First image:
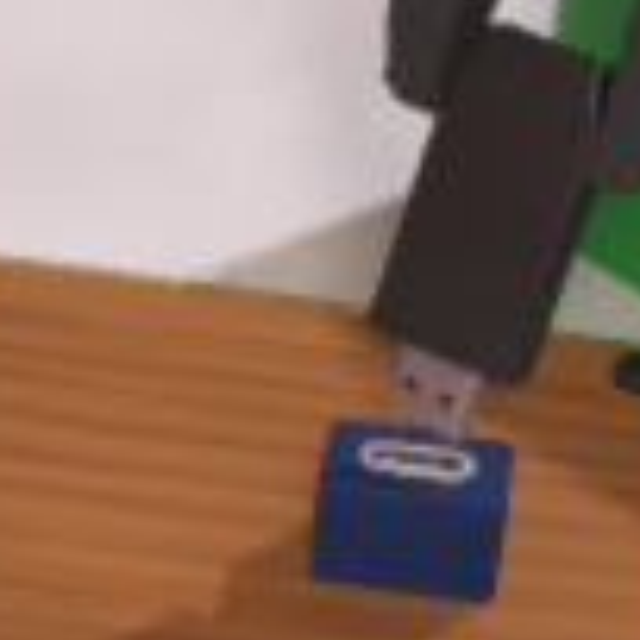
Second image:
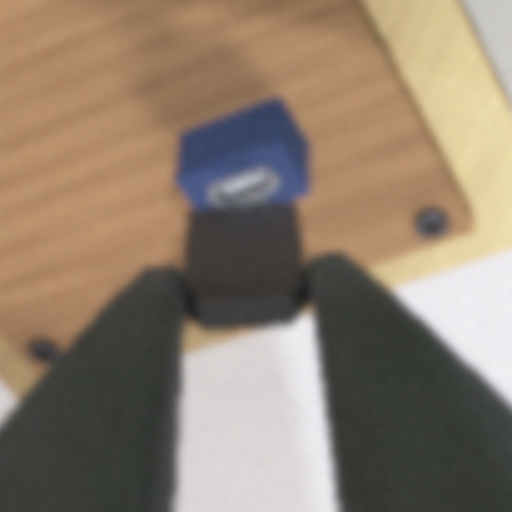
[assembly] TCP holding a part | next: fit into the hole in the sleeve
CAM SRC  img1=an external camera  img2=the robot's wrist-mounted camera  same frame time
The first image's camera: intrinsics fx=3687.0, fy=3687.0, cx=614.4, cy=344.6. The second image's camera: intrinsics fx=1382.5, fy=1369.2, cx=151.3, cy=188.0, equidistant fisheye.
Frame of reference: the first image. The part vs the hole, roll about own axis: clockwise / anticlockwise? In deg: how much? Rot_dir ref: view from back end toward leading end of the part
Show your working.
Across its leading end, its midline runs from (383, 407) to (462, 442)
Matched to the hole, that would run from (379, 410) to (465, 439)
So it's rolled about 22° clockwise
Answer: clockwise, 22 deg

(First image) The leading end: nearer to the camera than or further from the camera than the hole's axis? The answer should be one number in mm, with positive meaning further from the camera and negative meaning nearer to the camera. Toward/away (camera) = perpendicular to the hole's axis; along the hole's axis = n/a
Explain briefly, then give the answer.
The first image: leading end at (422, 424), hole at (417, 460)
The second image: leading end at (242, 205), hole at (242, 187)
Let g be the gap along the axis, d the offset away from the first image's camera, and s the offset to the right in the first image
s ≈ 0.1 mm
In the first image it looks 3.2 mm out along the axis: 0.83 g + 0.55 d = 3.2
In the second image it looks 2.5 mm out along the axis: 0.65 g - 0.64 d - 0.41 s = 2.5
Solving: g = 3.9 mm, d = 0.0 mm
Answer: 0.0

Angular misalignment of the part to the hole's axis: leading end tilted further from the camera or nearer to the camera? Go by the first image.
nearer
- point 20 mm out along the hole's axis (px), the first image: (437, 271)
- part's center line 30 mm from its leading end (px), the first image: (530, 113)
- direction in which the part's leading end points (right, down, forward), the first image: [-0.33, 0.92, 0.23]
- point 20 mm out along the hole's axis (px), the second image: (237, 286)
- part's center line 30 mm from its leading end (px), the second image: (245, 291)
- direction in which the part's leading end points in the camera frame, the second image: [0.05, -0.34, 0.94]
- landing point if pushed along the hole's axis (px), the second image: (243, 187)
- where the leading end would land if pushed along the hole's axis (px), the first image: (418, 460)
